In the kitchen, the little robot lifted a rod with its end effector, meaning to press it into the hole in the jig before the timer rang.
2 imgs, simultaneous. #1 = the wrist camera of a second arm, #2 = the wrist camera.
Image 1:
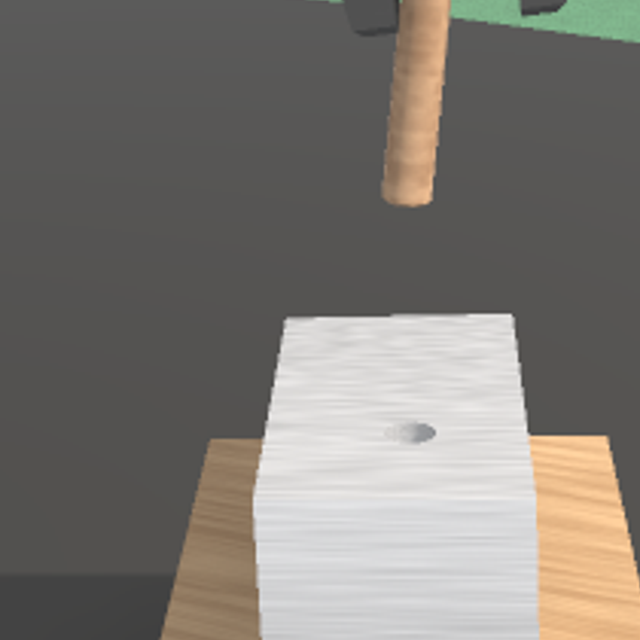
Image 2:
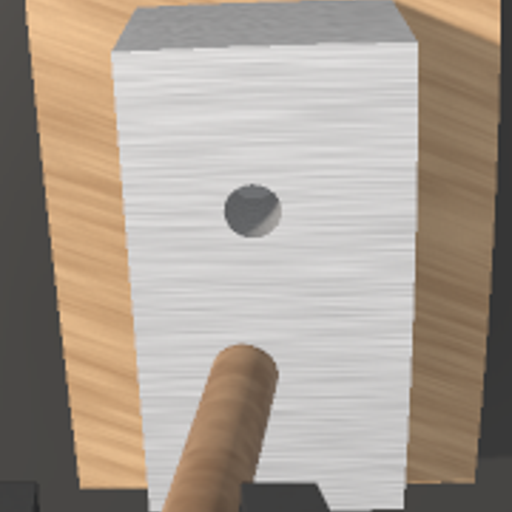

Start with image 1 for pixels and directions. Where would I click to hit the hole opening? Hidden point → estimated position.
(410, 432)
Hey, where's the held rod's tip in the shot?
(406, 200)
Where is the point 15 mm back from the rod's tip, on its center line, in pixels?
(415, 101)
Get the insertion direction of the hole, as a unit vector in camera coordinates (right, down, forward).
[0.08, 0.95, 0.29]
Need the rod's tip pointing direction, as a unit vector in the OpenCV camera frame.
[-0.05, 0.96, 0.29]
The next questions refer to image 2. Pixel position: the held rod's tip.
(245, 371)
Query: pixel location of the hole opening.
(252, 211)
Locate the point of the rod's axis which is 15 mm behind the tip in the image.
(222, 451)
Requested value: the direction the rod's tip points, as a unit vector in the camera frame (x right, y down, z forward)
[0.23, -0.43, 0.87]
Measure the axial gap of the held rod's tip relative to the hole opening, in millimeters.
34.9 mm
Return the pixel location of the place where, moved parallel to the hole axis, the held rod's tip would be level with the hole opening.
(250, 243)
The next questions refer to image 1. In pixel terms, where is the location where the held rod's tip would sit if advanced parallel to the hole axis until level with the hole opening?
(414, 420)
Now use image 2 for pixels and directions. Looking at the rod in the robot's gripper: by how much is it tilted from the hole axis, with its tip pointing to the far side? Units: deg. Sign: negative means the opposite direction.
-1
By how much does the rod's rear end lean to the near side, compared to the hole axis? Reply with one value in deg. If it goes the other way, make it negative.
-1
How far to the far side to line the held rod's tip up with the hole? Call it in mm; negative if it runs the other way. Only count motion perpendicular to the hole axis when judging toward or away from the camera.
-4.6
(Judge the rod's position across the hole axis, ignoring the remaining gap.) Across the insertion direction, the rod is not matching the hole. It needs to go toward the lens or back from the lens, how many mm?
Toward the lens, 4.6 mm.
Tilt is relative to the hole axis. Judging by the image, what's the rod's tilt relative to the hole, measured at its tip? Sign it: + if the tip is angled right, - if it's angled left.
7°
